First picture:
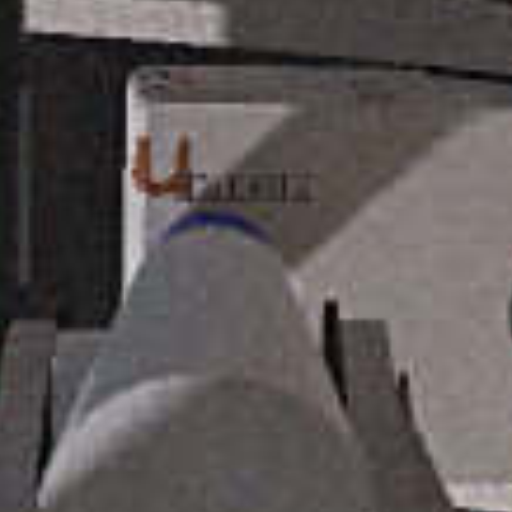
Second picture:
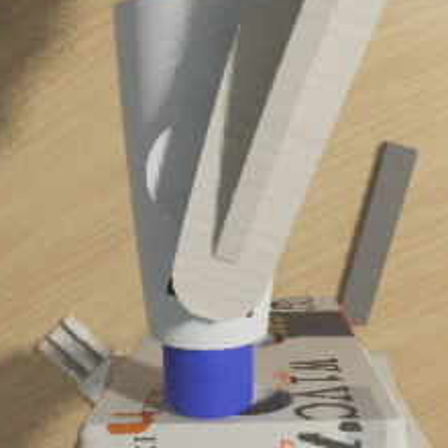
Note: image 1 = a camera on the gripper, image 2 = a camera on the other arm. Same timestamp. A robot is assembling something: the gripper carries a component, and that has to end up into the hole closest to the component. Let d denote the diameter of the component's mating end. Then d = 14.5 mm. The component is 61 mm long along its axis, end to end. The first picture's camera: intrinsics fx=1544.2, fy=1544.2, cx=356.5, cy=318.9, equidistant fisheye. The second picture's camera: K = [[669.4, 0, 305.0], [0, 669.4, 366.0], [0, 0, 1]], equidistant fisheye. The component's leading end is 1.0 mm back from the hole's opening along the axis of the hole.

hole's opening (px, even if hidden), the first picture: [235, 311]
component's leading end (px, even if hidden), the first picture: [213, 267]
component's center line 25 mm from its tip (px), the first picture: [211, 351]
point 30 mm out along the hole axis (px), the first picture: [272, 413]
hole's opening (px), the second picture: [246, 398]
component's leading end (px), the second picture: [209, 399]
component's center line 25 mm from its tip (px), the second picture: [206, 249]
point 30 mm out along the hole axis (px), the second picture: [242, 219]
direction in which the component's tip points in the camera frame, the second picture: [-0.04, 0.92, 0.39]
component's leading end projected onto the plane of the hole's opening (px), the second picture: [209, 405]
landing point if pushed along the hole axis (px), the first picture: [212, 264]
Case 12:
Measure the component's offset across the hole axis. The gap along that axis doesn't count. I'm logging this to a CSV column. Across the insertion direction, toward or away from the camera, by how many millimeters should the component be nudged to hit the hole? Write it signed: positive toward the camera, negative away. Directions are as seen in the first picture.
-6.7
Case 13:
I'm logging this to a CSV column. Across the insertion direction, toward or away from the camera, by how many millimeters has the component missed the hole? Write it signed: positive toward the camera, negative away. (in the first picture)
6.7
